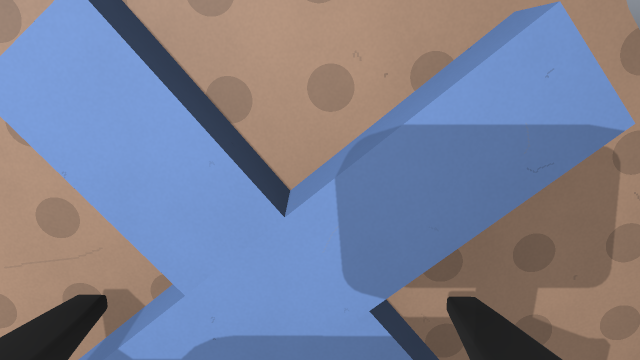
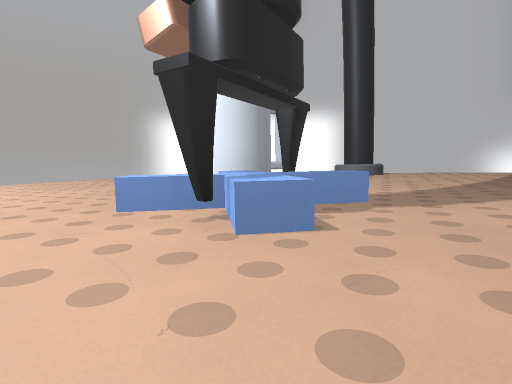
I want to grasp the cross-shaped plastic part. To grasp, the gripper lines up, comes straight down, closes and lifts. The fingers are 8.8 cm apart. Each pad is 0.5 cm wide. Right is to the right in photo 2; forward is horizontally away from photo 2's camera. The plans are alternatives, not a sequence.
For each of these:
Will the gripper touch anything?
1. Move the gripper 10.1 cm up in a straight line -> No
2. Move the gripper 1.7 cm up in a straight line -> No
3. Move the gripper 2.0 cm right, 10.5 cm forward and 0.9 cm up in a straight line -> Yes
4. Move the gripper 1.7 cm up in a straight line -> No
